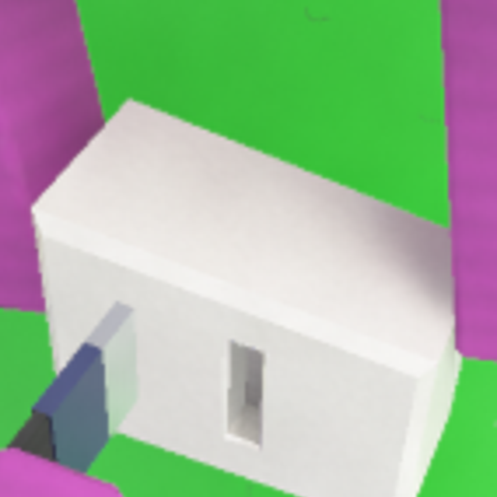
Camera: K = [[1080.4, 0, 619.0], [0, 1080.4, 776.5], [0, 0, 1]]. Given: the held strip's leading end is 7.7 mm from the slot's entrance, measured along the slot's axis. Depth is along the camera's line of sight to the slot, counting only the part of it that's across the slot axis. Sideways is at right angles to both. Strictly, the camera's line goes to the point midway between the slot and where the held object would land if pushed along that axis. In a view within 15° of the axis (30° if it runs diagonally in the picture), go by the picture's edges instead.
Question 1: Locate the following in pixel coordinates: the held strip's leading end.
[127, 352]
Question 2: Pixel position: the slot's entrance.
[243, 397]
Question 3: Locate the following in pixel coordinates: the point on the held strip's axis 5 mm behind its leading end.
[89, 403]
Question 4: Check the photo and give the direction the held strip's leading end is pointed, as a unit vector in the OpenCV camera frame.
[0.21, -0.82, 0.54]
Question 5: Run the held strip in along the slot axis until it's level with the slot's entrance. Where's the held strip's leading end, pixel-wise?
[177, 282]
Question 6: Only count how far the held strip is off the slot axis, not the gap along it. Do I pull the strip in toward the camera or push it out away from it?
Push it out away from the camera, 5.1 mm.
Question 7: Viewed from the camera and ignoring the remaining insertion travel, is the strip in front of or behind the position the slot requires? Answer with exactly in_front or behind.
in_front
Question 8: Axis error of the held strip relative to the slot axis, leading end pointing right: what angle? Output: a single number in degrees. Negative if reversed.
1
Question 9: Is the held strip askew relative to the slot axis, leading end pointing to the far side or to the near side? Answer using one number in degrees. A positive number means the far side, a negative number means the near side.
-3
